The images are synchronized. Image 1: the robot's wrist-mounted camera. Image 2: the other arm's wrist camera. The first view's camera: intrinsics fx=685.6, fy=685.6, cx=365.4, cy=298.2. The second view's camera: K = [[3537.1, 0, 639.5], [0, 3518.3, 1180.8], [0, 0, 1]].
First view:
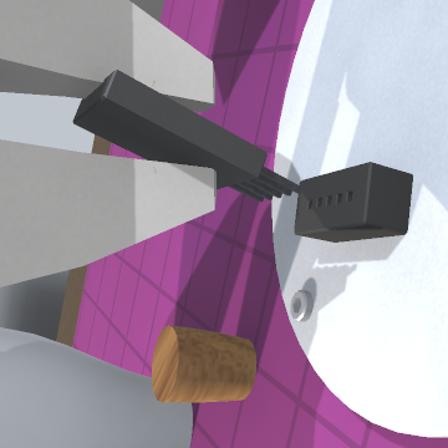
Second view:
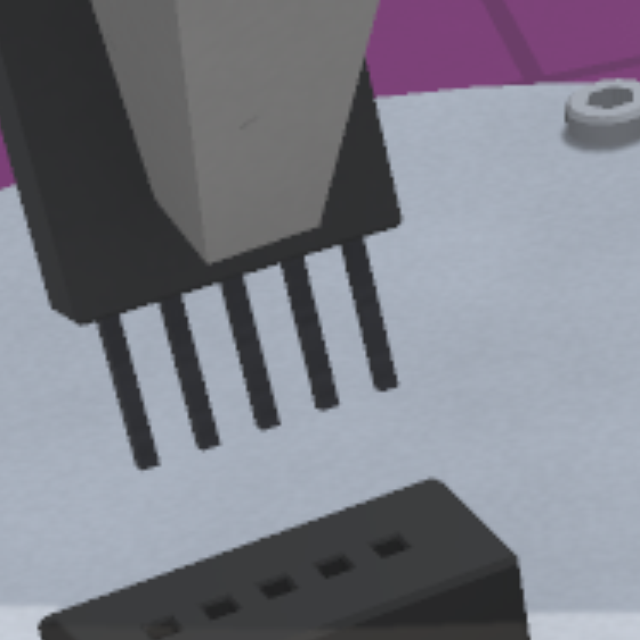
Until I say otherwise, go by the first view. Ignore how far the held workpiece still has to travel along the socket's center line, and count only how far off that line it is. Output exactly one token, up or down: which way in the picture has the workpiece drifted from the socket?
down

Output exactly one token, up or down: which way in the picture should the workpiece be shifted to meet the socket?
up

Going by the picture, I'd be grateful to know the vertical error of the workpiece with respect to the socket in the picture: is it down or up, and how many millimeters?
Down, 1.1 mm

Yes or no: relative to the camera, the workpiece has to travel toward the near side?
No

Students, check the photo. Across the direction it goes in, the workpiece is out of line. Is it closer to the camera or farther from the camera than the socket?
Closer

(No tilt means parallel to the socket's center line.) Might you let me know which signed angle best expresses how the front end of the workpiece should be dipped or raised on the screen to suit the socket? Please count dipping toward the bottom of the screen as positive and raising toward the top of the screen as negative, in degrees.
-13°
